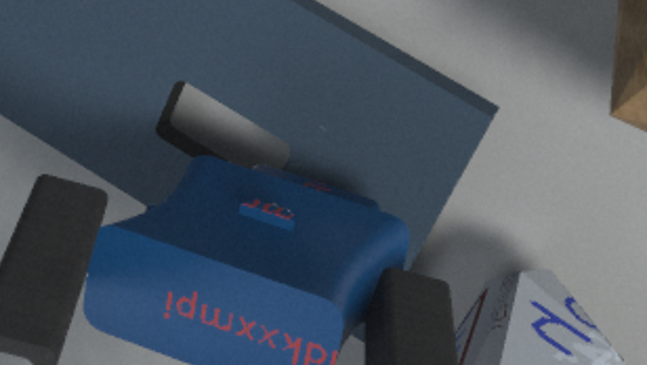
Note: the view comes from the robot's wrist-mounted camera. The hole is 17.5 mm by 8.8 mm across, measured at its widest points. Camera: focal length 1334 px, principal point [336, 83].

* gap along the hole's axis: 2.8 mm
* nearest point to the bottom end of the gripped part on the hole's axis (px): [212, 146]

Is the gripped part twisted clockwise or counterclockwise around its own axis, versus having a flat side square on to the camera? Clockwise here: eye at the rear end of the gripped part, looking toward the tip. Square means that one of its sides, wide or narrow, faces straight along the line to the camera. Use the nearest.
counterclockwise

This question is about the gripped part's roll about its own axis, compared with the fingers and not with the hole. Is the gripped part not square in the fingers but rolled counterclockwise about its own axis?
yes

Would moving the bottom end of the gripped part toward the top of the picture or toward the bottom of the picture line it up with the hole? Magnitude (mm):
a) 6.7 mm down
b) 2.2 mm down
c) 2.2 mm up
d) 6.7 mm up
d

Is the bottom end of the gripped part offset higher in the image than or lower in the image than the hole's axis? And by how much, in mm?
6.7 mm lower
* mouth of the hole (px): [221, 140]

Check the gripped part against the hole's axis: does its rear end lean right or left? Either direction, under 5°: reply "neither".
neither
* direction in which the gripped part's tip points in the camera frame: [0.33, -0.27, 0.90]
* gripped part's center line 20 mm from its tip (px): [249, 274]
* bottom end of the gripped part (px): [313, 210]

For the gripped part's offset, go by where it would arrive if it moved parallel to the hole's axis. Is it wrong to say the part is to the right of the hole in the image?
No

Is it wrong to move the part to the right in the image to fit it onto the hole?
Yes
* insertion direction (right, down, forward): [0.34, -0.26, 0.90]

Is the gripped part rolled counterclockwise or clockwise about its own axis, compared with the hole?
counterclockwise
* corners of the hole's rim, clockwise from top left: [177, 77], [293, 147], [266, 203], [152, 133]
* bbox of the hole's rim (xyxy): [152, 77, 293, 203]
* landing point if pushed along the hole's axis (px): [321, 202]
